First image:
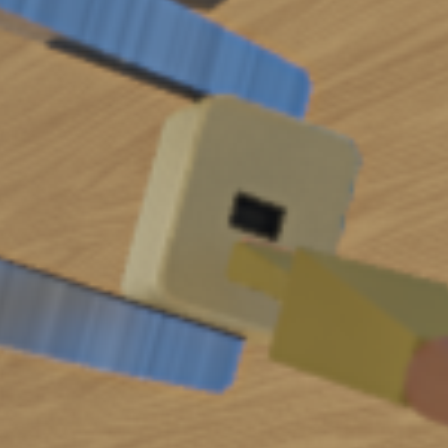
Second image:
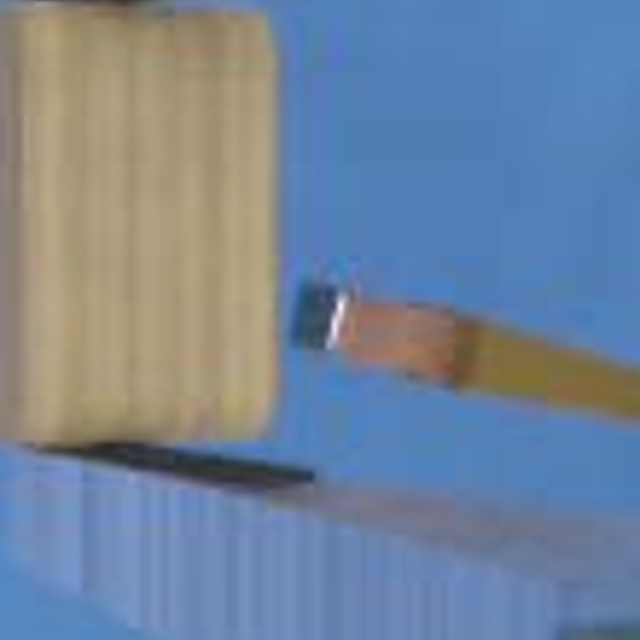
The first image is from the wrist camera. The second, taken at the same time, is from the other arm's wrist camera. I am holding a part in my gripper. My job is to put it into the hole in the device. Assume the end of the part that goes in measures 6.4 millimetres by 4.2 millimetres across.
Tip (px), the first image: [262, 260]
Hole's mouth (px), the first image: [257, 217]
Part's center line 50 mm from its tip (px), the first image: [388, 340]
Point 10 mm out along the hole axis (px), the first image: [285, 209]
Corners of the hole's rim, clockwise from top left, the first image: [236, 189], [287, 207], [278, 244], [226, 226]
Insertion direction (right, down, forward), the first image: [-0.40, -0.06, 0.92]
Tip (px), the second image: [313, 316]
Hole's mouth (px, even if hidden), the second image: [207, 222]
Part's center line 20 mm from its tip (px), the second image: [588, 382]
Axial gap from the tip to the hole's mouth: 7.2 mm
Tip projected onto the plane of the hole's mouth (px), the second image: [209, 318]
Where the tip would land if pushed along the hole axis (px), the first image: [242, 264]
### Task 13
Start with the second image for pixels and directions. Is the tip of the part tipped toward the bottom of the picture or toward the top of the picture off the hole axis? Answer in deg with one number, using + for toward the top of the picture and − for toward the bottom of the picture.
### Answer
13
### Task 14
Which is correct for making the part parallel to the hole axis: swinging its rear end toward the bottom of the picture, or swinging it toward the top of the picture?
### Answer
Up
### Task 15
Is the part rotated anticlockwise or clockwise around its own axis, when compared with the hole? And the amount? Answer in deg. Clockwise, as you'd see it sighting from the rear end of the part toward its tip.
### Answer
Anticlockwise, 4°
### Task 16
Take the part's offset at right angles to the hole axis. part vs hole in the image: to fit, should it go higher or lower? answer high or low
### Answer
high
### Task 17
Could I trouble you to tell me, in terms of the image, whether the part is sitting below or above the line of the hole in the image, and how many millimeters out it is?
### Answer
Below, 6.0 mm
